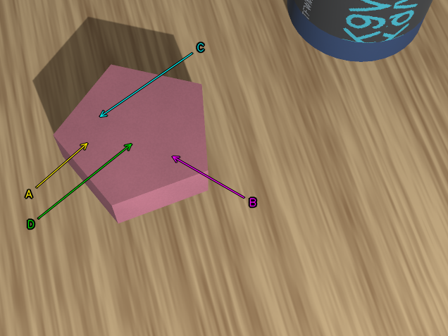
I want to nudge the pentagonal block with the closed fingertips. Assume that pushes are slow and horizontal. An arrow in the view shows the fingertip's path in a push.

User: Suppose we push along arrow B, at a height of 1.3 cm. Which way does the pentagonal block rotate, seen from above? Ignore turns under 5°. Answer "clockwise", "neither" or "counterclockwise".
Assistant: neither
